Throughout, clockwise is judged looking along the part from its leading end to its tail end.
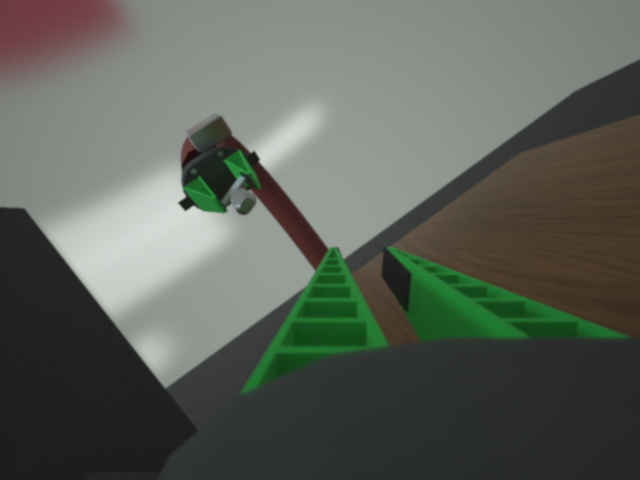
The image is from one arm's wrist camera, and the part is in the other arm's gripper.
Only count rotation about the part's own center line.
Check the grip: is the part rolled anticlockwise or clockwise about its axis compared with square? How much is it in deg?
18° anticlockwise
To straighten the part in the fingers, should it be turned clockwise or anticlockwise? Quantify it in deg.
18° clockwise
